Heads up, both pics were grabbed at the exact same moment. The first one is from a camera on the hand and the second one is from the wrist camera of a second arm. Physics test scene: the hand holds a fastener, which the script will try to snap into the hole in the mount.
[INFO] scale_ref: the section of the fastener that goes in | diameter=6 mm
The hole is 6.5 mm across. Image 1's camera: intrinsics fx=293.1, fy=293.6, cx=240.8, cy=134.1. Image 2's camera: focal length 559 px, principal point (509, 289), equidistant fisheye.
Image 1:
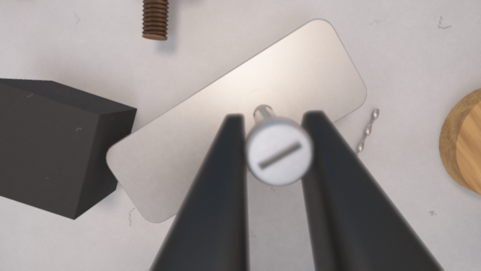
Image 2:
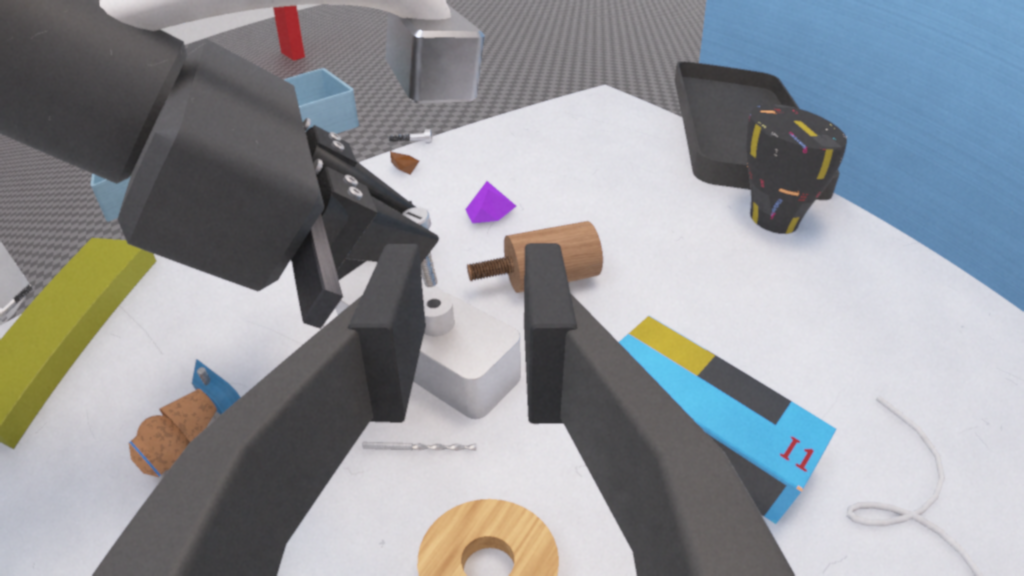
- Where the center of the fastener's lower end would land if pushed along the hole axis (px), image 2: (434, 303)
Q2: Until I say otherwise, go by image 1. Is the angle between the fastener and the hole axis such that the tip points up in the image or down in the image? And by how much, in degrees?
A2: 5 degrees up
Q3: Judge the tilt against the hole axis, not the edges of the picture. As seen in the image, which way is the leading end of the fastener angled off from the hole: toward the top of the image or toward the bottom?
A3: top
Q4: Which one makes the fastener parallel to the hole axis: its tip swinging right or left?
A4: Right
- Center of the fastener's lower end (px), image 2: (431, 283)
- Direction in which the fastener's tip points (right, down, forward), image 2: [0.09, 0.71, 0.70]
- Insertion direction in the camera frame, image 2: [0.02, 0.75, 0.66]
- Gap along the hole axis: 11.4 mm
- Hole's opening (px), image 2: (433, 303)
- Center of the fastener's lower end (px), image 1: (264, 117)
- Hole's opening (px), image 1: (263, 114)
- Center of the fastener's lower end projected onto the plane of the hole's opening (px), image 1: (263, 114)
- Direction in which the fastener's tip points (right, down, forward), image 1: [0.01, -0.24, 0.97]
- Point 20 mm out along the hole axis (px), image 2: (428, 267)
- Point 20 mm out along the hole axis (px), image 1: (266, 121)
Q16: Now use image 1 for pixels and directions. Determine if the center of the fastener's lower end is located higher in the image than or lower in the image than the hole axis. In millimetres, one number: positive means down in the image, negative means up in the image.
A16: -0.1
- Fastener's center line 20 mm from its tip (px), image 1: (271, 134)
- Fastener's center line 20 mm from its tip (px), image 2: (421, 246)
